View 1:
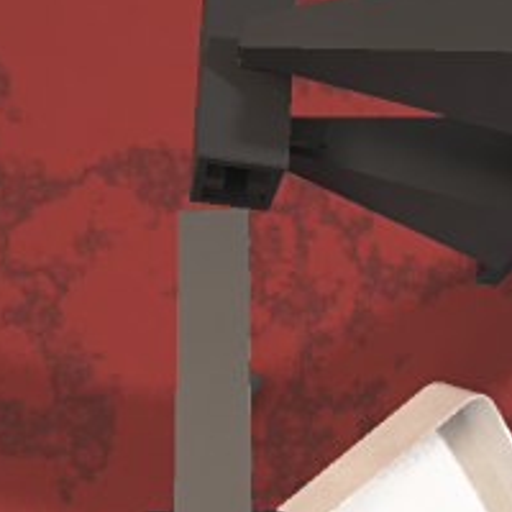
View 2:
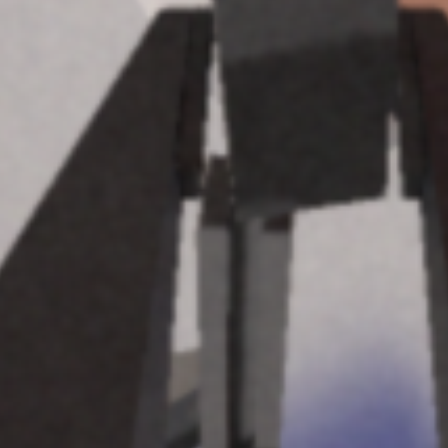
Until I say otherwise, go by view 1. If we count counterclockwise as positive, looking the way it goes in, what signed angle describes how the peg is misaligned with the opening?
12°
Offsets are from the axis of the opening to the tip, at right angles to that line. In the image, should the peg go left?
No
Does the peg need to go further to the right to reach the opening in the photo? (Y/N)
Y
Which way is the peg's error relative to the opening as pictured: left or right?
Left
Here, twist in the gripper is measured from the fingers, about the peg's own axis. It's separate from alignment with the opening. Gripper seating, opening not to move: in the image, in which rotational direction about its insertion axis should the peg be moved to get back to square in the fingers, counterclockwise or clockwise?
Clockwise
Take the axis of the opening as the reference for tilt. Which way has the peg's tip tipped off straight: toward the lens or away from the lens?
Away from the lens, by 4°.
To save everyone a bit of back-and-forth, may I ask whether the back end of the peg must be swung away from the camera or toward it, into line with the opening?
Away
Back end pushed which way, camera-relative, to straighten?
Away from the camera.
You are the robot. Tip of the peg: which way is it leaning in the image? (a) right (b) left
b
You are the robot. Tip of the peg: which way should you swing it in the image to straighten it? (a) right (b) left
a
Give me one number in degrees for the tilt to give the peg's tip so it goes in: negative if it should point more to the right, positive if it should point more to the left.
-3°
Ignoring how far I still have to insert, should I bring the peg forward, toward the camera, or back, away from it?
I should bring it back.
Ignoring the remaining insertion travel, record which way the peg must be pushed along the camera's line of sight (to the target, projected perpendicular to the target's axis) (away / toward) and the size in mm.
Away, 6.2 mm
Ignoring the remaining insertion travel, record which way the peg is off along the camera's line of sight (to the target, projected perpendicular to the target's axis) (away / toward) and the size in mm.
Toward, 6.2 mm
